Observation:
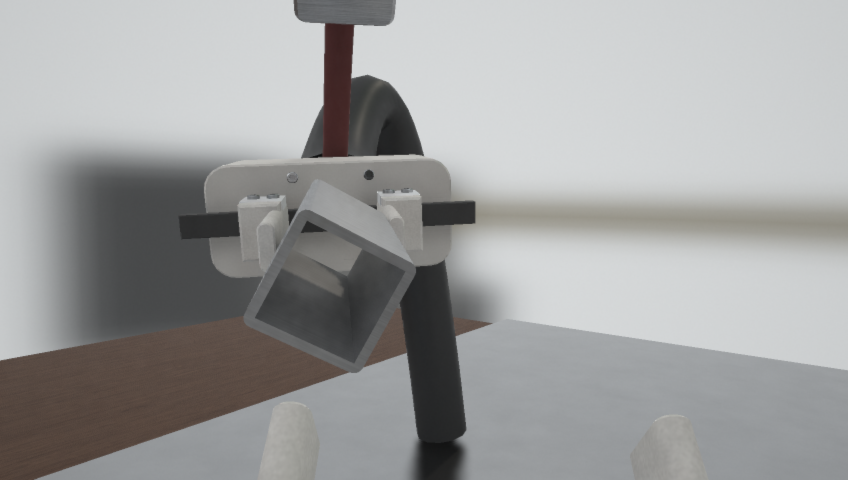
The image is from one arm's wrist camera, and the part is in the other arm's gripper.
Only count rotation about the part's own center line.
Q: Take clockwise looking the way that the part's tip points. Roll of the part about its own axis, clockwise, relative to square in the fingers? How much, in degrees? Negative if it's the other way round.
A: -31

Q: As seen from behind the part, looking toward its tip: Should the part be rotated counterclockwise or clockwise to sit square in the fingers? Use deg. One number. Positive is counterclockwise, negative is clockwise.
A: -31

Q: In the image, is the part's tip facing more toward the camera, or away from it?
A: Toward

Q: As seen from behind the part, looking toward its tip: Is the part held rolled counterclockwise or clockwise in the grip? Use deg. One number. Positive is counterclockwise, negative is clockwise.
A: 31

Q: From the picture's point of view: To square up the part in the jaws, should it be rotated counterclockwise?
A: Yes
